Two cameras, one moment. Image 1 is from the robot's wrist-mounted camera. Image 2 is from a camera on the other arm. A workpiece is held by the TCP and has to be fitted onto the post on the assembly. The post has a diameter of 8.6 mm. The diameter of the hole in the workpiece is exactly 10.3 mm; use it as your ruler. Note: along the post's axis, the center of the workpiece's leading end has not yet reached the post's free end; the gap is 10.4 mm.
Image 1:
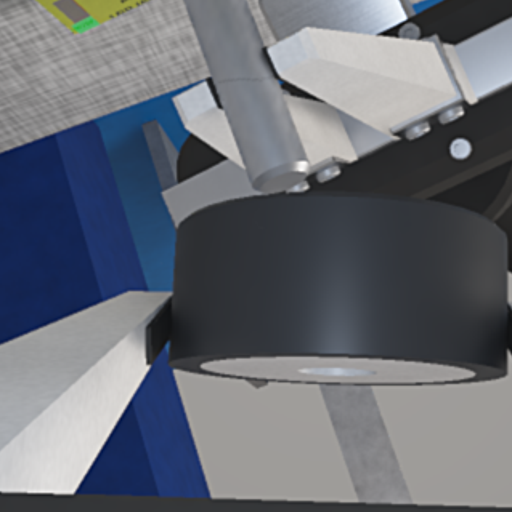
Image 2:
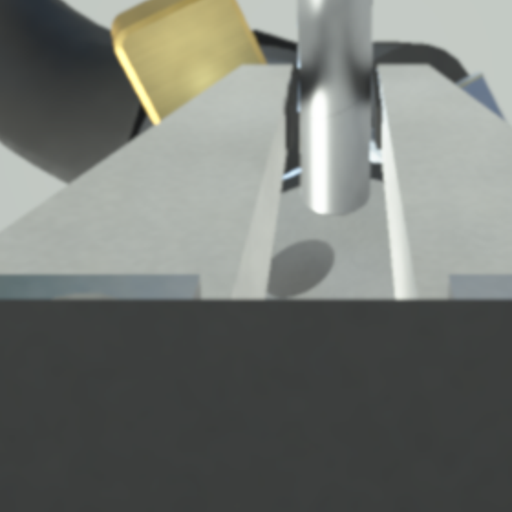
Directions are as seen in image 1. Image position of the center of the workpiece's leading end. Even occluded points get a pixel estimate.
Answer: (341, 236)
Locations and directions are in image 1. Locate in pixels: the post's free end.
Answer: (283, 182)
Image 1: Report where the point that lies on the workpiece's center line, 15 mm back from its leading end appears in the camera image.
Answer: (338, 347)
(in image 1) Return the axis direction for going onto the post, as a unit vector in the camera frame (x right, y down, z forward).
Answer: [-0.34, -0.92, 0.21]
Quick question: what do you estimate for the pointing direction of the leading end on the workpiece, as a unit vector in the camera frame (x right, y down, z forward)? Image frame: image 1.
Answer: [0.03, -0.98, 0.17]
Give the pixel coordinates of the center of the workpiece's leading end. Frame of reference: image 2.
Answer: (298, 267)
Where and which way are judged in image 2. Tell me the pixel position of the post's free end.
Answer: (335, 200)
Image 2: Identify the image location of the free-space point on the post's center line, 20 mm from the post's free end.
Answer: (336, 325)
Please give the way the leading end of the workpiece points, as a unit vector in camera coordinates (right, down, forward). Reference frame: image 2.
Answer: [-0.37, -0.79, -0.49]
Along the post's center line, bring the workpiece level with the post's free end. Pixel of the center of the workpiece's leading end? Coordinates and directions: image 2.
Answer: (296, 200)
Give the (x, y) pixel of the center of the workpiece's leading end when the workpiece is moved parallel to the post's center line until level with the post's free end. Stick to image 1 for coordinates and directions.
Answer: (315, 167)
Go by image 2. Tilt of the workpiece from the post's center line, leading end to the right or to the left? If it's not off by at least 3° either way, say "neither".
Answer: left
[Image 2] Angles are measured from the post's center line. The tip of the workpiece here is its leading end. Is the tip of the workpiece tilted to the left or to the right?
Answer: The tip is tilted to the left.
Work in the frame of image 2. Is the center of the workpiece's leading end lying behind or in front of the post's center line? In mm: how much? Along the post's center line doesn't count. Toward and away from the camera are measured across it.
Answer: behind, 0.2 mm
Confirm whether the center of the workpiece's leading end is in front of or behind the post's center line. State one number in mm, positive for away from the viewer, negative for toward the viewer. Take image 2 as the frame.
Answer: 0.2
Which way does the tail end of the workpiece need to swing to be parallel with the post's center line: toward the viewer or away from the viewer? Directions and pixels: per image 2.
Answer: toward
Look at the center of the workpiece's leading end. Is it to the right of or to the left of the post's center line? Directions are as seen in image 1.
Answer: right
